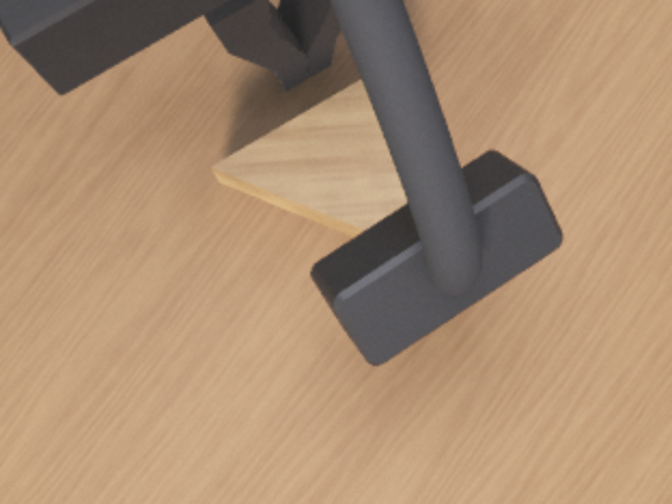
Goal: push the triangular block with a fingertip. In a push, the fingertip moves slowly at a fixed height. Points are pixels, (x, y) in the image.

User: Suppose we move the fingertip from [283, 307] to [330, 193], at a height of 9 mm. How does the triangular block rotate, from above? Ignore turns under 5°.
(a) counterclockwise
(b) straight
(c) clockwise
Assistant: b

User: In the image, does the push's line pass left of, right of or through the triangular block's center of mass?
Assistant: Through it

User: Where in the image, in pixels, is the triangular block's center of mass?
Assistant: [340, 166]

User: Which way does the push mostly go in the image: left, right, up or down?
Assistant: up
